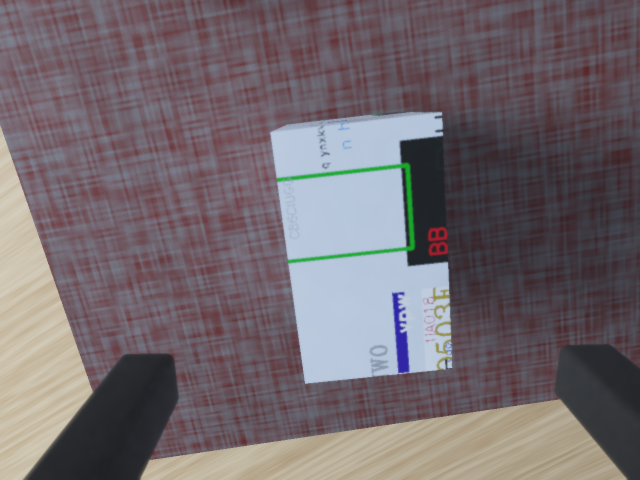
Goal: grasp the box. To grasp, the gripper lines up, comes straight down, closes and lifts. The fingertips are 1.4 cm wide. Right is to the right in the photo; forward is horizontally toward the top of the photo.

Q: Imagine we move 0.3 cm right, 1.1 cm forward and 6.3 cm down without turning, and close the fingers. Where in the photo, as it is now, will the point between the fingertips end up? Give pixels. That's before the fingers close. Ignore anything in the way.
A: (357, 250)

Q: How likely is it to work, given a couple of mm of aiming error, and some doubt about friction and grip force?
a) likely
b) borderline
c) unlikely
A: a

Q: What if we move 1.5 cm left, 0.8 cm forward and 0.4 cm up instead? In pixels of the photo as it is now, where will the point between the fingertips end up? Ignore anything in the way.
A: (302, 350)

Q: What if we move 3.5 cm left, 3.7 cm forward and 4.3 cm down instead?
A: (241, 187)

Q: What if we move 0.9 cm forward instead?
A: (367, 339)

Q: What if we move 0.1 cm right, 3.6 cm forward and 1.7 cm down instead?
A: (368, 206)
